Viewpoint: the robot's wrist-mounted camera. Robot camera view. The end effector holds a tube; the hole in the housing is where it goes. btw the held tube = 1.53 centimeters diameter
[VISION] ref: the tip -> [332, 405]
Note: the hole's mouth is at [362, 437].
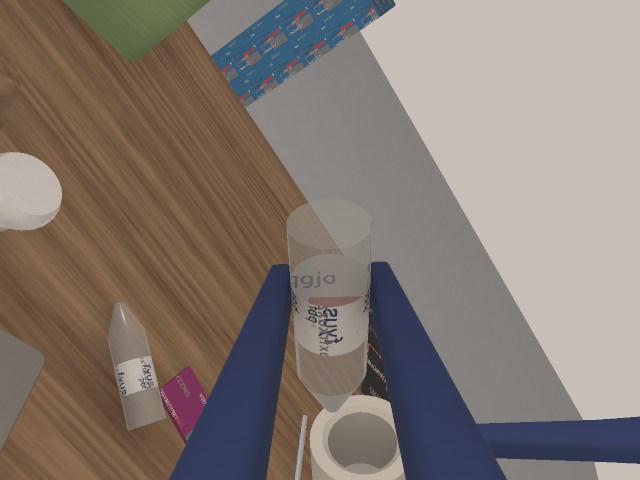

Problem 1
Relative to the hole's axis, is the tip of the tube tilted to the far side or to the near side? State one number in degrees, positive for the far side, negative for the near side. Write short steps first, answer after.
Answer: Tip at [332, 405]
50 mm back along its center line: [329, 234]
If it were straight, that would be at [327, 228]
The difference has a component of 6.3 px to the near side
At about 3.05 px/mm, that's 6.3 / 3.05 = 2.1 mm
Its rear end leans asin(2.1 / 50) = 2° that way, so its tip points to the far side
Answer: 2

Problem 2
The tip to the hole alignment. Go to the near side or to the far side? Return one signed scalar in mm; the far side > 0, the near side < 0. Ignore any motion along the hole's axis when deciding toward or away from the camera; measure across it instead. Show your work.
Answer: Tip at [332, 405], hole at [362, 437]
Gap along the axis ≈ 10.2 mm
Pushed straight in, it lands at [333, 432]
Its miss has a component of 4.4 px to the far side
Scale that way ≈ 3.52 px/mm
Offset = 4.4 / 3.52 = 1.2 mm
Answer: -1.2

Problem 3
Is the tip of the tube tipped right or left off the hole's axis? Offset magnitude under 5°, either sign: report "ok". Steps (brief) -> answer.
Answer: Tip at [332, 405]
50 mm back along its center line: [329, 234]
If it were straight, that would be at [327, 228]
The difference has a component of 2.7 px right
At about 5.5 px/mm, that's 2.7 / 5.5 = 0.5 mm
Its rear end leans asin(0.5 / 50) = 1° that way, so its tip points left
Answer: ok
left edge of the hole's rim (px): [327, 436]
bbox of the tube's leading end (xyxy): [324, 398, 340, 412]
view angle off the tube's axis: 36°
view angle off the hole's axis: 35°
